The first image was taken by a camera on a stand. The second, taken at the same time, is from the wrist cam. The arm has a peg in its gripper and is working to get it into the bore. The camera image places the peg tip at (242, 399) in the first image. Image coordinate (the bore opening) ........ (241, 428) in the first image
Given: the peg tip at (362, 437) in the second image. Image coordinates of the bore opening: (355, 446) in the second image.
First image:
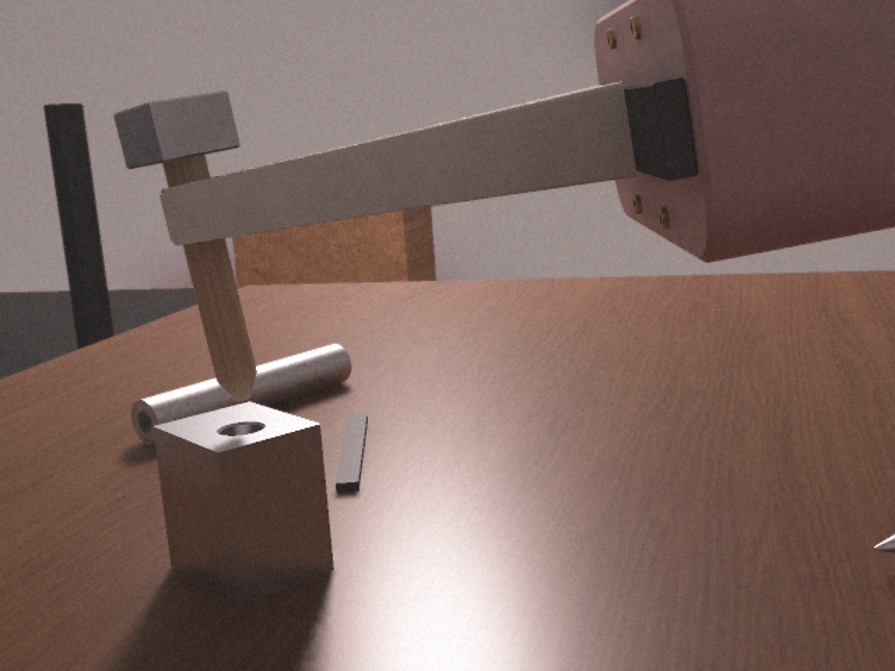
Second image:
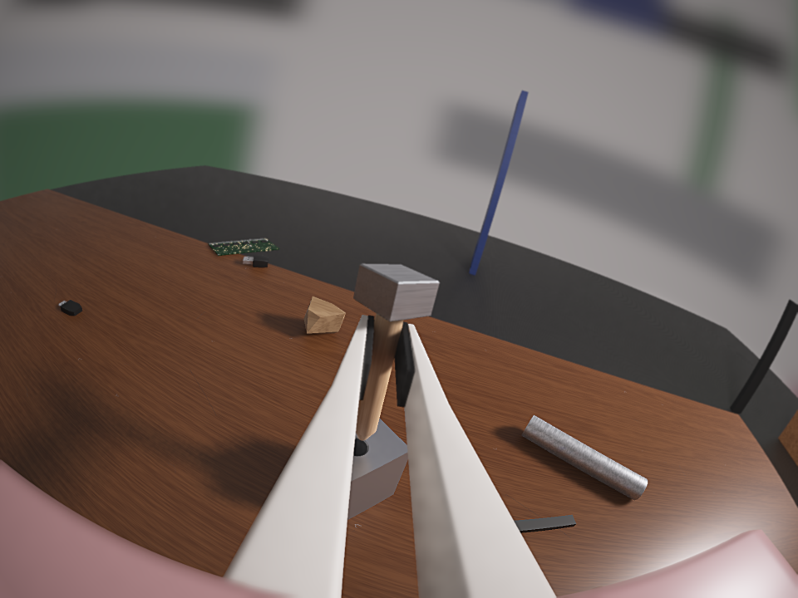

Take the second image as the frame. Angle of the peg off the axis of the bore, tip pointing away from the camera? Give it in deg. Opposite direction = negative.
-7
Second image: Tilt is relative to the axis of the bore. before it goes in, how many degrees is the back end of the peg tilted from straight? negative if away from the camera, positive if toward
-7°
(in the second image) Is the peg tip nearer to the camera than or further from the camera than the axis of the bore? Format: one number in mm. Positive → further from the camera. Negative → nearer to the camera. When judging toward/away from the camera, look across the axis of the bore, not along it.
-0.5
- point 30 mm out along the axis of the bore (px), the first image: (228, 310)
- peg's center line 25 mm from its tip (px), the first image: (218, 302)
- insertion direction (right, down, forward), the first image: [0.07, 0.98, 0.20]
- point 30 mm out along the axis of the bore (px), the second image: (367, 397)
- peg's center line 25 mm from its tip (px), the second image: (372, 390)
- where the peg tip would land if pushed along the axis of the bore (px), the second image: (359, 447)
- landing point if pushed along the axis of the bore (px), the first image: (245, 426)
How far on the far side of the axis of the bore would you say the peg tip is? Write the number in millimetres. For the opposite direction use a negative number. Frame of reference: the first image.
1.6
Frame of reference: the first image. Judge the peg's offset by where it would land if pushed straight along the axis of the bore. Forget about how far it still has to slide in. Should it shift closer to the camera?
Yes
